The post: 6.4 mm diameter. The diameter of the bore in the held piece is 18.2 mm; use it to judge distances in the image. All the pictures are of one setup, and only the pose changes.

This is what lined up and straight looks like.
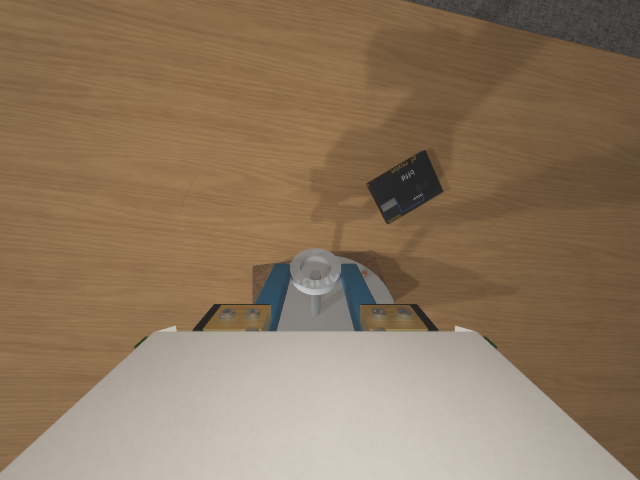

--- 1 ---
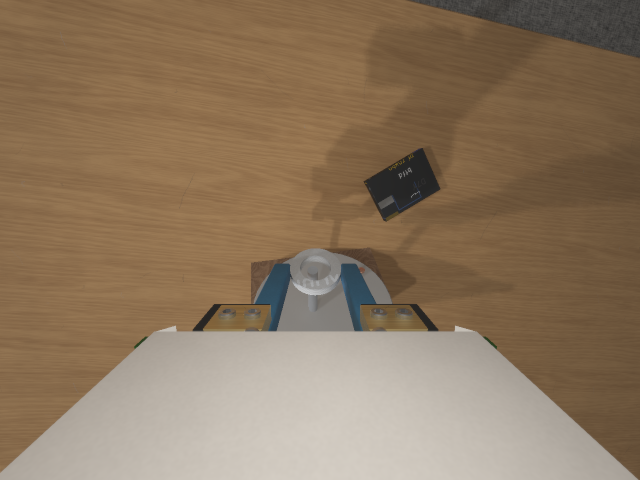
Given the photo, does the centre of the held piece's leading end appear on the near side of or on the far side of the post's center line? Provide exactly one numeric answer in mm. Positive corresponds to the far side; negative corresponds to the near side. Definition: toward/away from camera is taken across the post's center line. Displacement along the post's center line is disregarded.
-3

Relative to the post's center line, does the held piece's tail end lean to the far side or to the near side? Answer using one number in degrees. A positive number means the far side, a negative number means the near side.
0
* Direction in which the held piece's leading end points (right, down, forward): [0.00, 0.70, 0.71]
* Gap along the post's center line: 0 mm

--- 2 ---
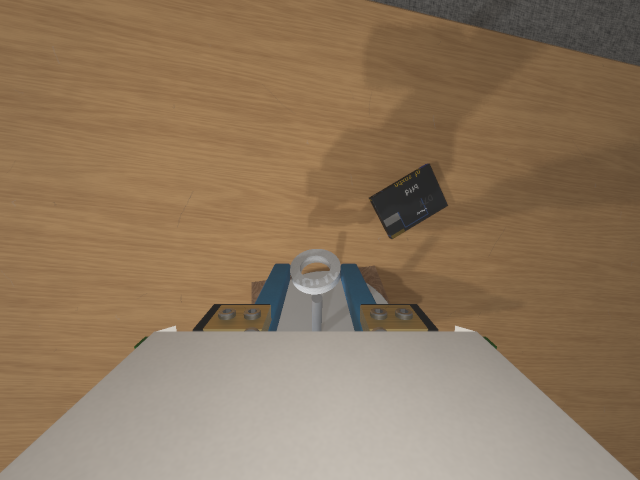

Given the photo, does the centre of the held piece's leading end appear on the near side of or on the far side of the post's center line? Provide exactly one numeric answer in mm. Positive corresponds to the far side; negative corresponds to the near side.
14

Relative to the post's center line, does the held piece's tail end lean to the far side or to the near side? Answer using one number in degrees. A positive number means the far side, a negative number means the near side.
2
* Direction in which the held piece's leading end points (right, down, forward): [0.08, 0.74, 0.67]
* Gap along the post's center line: 5 mm

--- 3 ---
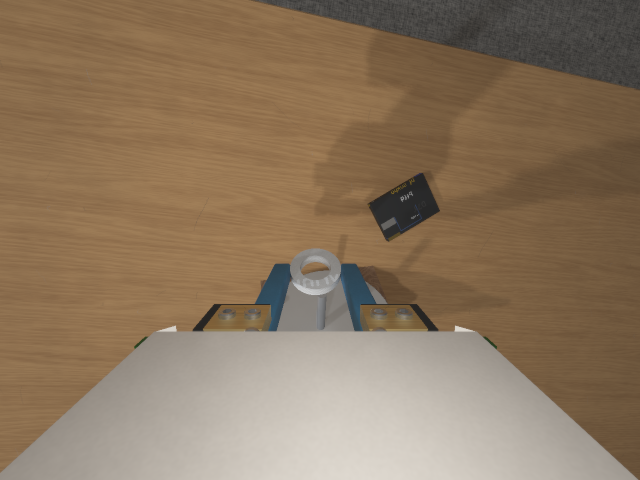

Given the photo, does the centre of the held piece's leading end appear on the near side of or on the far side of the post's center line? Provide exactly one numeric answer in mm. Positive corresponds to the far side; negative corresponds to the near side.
0

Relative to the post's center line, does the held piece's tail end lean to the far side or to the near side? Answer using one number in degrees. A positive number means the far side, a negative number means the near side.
0
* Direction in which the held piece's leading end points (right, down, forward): [0.00, 0.71, 0.70]
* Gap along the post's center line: 22 mm

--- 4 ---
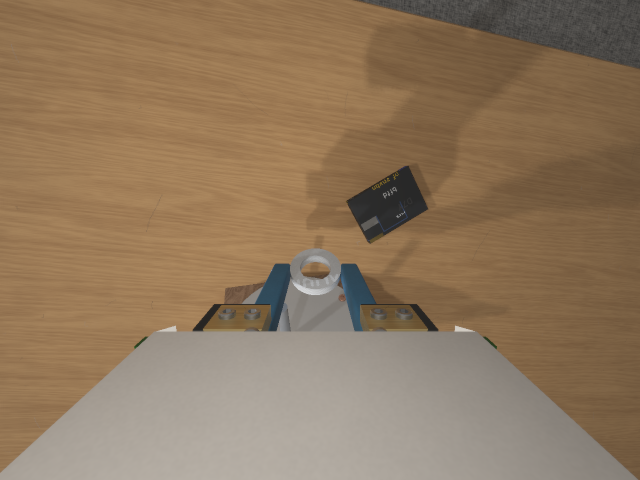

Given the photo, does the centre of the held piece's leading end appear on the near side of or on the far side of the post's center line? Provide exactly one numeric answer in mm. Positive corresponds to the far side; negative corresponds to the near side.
19

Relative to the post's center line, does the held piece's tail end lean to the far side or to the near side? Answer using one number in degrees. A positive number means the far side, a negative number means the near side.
0
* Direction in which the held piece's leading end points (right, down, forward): [0.00, 0.71, 0.70]
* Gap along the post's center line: 2 mm

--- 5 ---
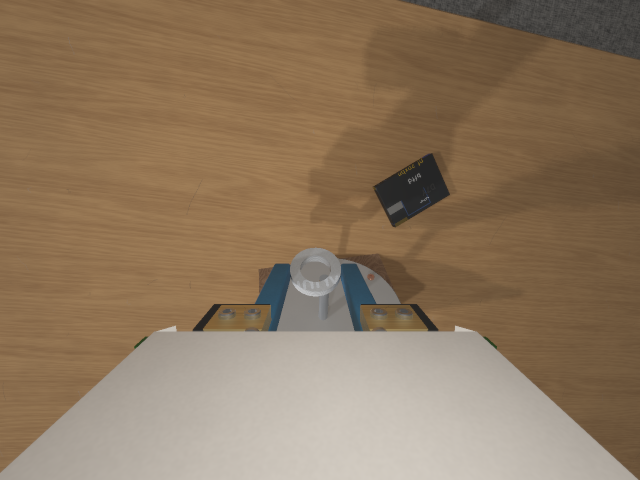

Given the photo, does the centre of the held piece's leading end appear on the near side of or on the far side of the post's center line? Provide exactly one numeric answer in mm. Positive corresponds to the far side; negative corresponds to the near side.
2

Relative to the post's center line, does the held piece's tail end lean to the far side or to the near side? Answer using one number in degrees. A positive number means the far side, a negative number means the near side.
-6
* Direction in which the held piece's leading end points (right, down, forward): [-0.01, 0.64, 0.77]
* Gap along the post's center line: 2 mm
